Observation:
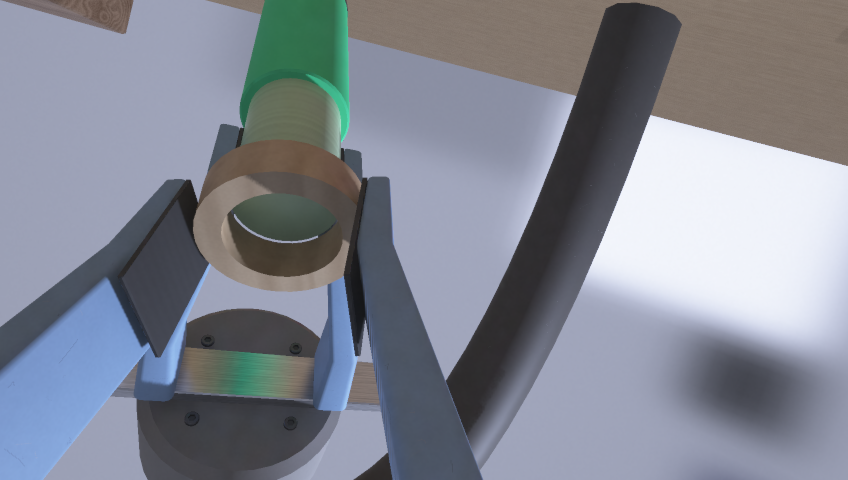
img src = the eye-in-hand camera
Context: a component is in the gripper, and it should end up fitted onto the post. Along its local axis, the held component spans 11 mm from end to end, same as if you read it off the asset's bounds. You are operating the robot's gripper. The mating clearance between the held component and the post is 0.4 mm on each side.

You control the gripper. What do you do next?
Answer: It's lined up and straight, so push it straight on.
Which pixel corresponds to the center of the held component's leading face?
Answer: [286, 204]
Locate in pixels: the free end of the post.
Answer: [286, 203]
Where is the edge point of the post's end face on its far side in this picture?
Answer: [282, 240]
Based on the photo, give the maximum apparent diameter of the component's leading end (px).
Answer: 164
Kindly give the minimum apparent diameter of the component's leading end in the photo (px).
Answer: 118
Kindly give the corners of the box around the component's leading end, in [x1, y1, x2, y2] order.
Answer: [202, 139, 365, 258]
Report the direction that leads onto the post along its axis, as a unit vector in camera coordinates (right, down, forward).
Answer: [-0.11, -0.71, 0.69]
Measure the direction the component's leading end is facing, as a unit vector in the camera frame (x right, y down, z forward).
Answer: [-0.11, -0.71, 0.69]
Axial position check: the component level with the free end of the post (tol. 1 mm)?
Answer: yes
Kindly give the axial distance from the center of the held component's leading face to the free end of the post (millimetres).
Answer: 0.3
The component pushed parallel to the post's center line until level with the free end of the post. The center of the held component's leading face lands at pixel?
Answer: [286, 203]
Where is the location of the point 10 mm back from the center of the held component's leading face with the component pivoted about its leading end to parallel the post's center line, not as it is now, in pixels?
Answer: [283, 234]
